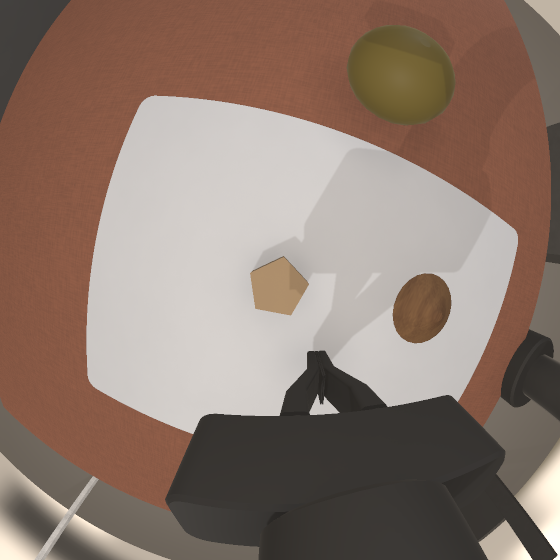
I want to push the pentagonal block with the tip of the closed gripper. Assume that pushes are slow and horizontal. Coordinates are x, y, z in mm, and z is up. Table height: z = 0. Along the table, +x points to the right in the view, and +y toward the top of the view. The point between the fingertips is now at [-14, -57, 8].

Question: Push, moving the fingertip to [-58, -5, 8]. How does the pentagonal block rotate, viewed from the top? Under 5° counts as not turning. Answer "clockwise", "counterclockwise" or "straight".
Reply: clockwise
